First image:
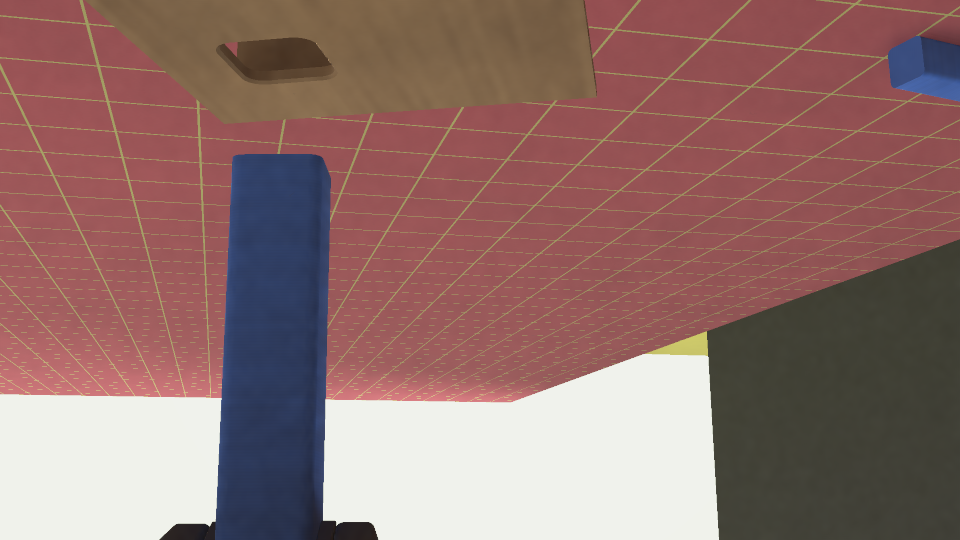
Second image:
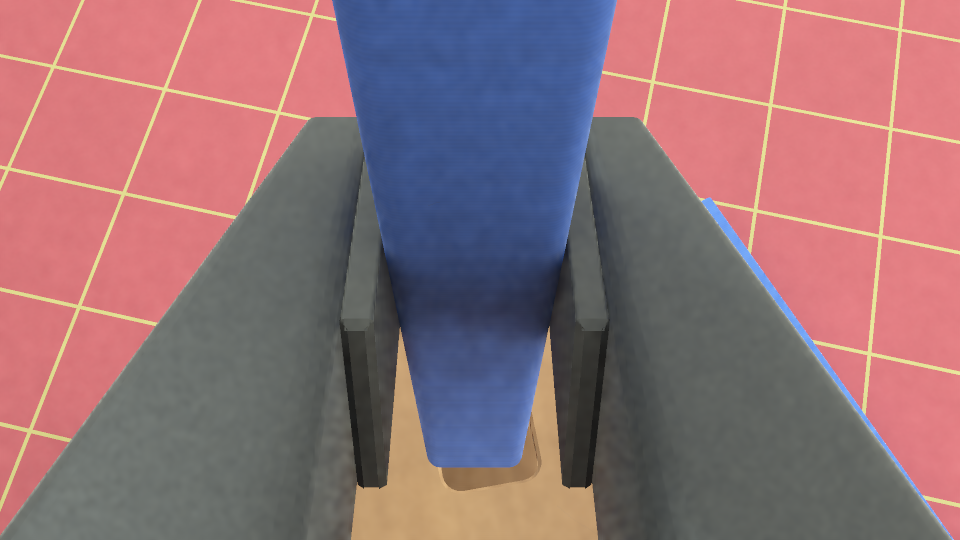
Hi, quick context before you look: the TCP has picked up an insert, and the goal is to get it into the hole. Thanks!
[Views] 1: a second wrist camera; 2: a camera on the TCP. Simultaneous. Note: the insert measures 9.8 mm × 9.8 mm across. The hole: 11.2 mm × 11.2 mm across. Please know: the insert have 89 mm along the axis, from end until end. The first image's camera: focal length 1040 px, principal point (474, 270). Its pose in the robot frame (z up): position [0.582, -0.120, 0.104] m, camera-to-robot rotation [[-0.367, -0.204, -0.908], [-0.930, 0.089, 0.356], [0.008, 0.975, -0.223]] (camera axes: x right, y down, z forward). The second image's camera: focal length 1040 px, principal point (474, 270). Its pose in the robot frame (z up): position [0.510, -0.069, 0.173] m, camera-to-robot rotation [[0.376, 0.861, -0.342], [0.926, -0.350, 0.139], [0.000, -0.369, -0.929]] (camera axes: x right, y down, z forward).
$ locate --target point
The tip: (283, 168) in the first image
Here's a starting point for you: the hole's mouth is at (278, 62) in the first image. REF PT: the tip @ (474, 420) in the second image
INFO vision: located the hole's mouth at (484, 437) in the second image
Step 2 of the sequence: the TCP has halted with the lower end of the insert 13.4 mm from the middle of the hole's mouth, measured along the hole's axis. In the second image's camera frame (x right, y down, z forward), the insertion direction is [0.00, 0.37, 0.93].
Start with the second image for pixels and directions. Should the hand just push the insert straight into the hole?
No. Roll the insert 10 deg counterclockwise, as seen from its rear end. Move the insert 1.2 mm right and 1.2 mm toward the top of the picture. Then push it straight in.
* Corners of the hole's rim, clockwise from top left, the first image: (213, 45), (309, 37), (338, 77), (250, 84)
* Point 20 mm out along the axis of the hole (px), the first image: (272, 228)
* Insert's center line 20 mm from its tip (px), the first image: (277, 345)
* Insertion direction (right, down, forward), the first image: [-0.01, -0.97, 0.22]
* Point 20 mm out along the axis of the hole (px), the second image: (486, 392)
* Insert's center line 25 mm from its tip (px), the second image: (474, 348)
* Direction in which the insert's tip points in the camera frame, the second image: [0.00, 0.37, 0.93]
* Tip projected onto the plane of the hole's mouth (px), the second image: (474, 447)
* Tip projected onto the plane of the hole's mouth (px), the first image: (287, 57)

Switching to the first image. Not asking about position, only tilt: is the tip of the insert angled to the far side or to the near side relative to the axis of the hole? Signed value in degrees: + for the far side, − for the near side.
0
